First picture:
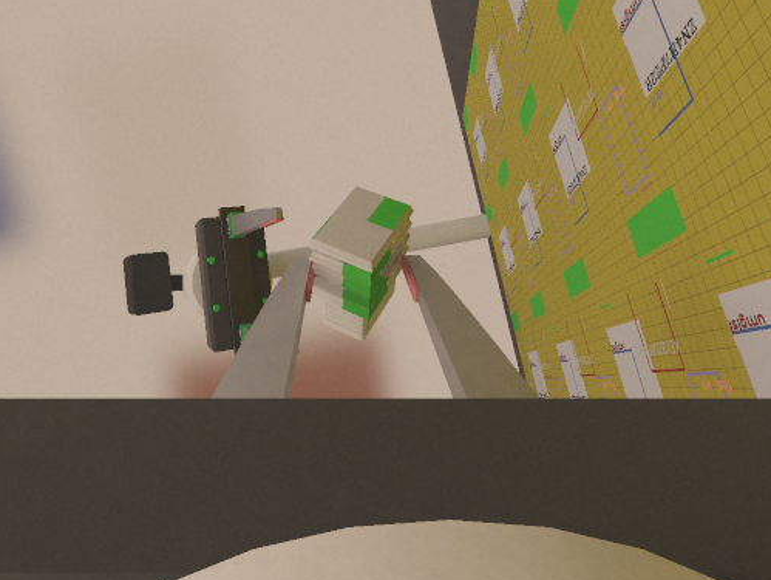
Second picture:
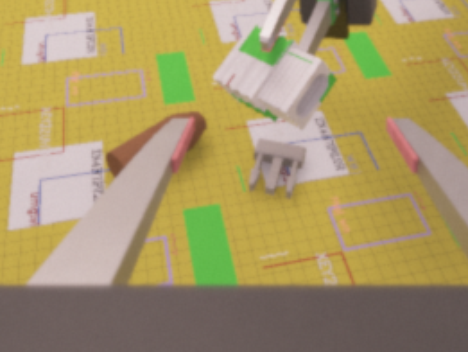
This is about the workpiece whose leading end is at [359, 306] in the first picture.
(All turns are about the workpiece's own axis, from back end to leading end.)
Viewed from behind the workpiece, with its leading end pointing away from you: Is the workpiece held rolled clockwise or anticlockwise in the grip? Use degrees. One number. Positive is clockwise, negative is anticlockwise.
+29

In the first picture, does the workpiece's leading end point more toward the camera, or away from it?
Away

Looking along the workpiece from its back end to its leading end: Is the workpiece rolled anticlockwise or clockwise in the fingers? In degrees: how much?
Clockwise, 29°

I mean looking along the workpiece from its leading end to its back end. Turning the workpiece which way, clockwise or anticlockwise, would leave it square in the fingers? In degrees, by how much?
Clockwise, 29°

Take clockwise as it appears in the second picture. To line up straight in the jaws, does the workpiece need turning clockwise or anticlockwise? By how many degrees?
Clockwise, 29°
